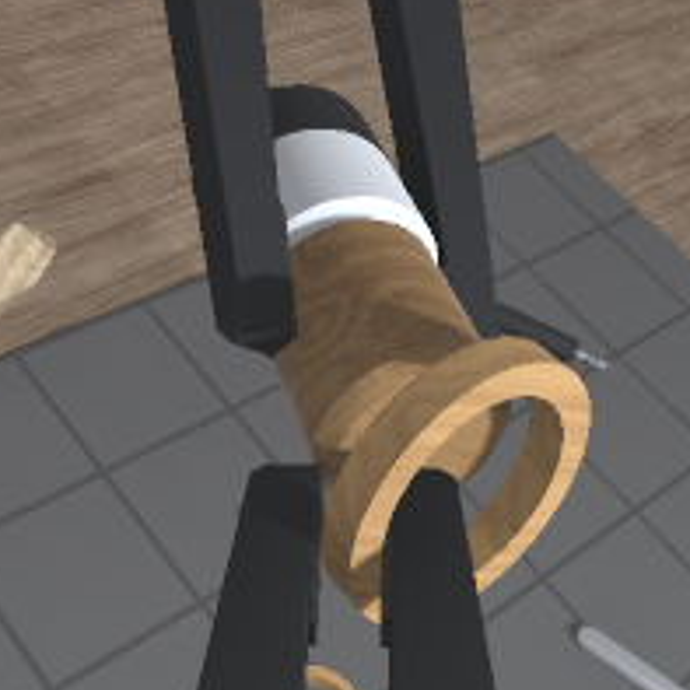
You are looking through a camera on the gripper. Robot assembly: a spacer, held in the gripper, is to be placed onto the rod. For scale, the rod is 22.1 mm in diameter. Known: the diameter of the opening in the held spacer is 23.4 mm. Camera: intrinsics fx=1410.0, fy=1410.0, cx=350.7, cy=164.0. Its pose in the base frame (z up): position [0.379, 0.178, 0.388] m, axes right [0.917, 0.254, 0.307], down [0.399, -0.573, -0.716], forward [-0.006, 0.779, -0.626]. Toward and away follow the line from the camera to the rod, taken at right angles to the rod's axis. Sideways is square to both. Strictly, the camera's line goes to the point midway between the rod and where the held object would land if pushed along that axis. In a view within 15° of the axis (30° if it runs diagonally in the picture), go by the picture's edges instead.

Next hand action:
Swing the spacer's back end 18 deg left and 7 deg closer to the camera, pivoting on its leading end. Shift the spacer 1.1 mm left and 2.3 mm farther from the camera. Then slide it straight on.
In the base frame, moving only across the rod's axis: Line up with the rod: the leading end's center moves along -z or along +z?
-z
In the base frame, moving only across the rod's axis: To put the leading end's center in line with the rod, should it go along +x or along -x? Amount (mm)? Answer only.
+x, 0.6 mm
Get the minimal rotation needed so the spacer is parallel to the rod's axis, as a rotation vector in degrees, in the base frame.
[6, -1, -19]
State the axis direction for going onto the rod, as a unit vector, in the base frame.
[-0.50, 0.84, -0.20]
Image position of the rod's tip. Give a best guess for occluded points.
[420, 445]
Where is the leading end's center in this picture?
[444, 467]
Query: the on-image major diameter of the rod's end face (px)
174 px
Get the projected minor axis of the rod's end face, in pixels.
115 px
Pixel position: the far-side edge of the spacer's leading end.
[474, 542]
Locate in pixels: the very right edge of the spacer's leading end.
[553, 366]
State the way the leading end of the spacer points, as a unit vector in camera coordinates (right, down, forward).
[-0.61, -0.45, 0.65]
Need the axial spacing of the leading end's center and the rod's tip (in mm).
6.0 mm
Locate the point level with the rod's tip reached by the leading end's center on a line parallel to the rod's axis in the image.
[423, 426]
